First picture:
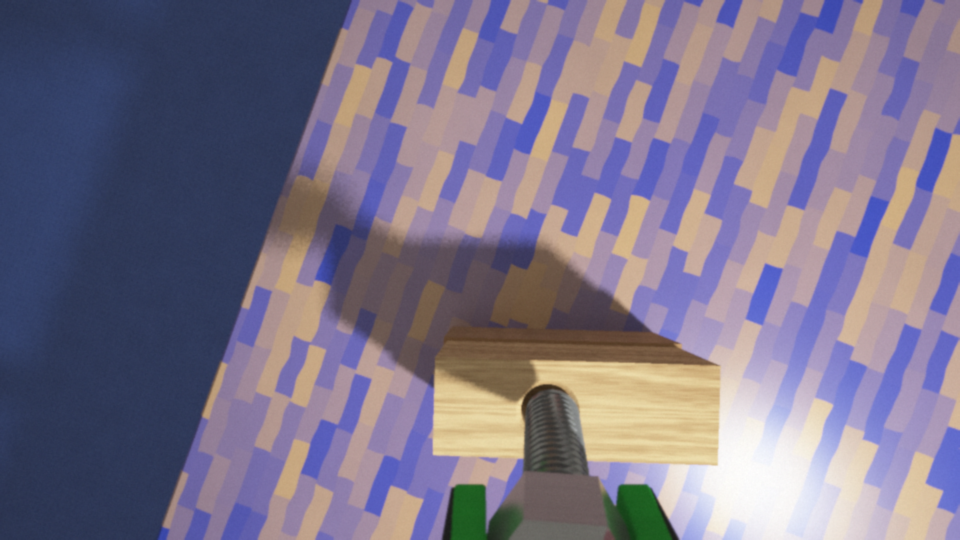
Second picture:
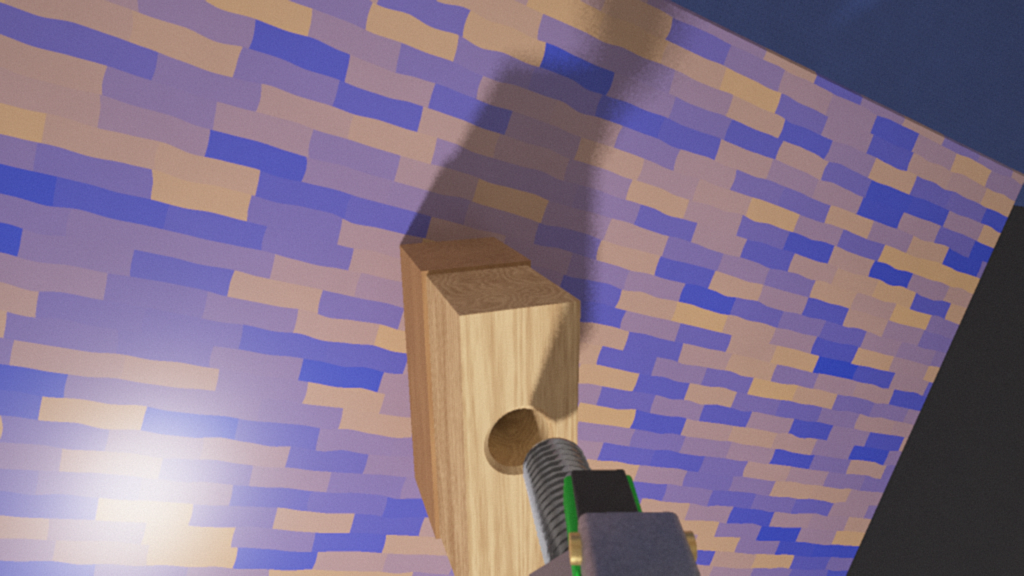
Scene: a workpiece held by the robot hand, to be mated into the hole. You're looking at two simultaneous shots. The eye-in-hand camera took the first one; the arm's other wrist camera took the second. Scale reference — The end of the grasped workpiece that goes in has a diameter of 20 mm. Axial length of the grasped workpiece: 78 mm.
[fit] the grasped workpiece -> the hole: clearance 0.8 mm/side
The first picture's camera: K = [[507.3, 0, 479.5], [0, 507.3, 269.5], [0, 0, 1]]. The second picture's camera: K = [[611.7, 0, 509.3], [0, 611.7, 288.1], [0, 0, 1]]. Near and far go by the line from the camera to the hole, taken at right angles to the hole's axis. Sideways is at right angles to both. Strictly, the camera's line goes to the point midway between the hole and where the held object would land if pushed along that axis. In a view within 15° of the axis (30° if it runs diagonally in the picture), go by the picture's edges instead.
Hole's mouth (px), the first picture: [547, 411]
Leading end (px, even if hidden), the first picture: [552, 412]
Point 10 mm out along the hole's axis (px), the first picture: [550, 419]
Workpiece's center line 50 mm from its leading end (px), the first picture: [557, 504]
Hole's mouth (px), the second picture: [520, 440]
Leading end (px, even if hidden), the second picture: [553, 465]
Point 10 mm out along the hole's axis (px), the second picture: [531, 456]
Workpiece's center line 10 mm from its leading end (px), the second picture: [559, 482]
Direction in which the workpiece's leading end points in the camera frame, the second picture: [-0.11, -0.22, 0.97]
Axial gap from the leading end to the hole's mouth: 17.2 mm
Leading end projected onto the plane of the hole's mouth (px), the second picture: [533, 437]
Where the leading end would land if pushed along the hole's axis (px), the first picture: [547, 400]

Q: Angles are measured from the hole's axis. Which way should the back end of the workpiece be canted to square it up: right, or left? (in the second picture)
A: It should be canted right.

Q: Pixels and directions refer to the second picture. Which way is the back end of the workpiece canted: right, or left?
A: It's canted left.

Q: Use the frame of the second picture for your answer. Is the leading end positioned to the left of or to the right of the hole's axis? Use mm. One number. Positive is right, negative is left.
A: 3.8

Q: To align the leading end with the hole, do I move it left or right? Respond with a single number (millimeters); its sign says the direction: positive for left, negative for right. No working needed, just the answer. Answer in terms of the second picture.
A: 3.8

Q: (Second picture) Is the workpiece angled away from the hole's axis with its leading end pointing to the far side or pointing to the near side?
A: Far side

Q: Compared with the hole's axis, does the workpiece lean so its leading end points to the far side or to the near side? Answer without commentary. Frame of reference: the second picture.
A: Far side
